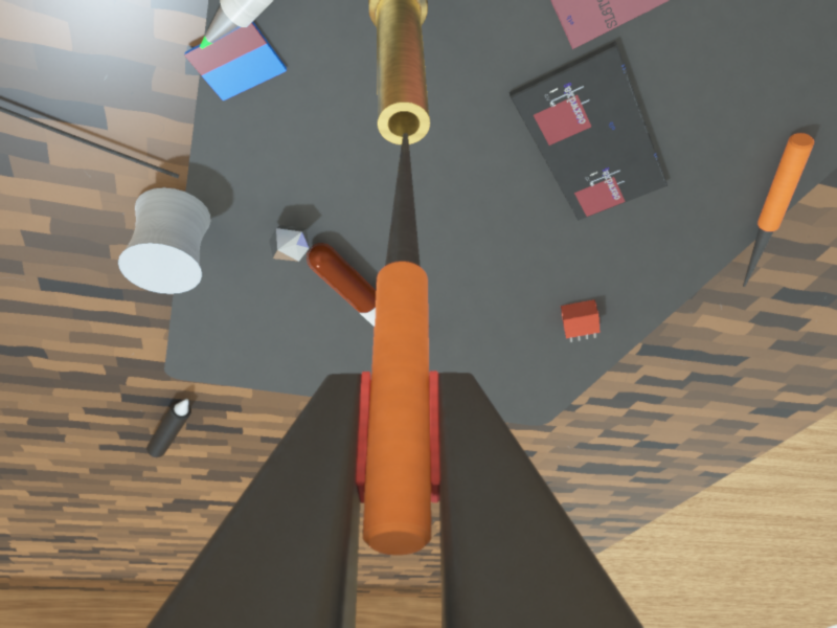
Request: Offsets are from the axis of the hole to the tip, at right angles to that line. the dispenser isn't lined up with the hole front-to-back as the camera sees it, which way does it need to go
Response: back, away from the camera
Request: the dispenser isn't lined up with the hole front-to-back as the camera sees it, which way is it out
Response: forward, toward the camera
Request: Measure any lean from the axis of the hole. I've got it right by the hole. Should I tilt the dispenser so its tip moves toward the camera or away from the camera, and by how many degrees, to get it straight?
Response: Tip toward the camera, 7°
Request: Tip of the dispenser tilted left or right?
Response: Right
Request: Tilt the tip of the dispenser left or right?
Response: Left
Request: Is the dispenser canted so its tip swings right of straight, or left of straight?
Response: Right
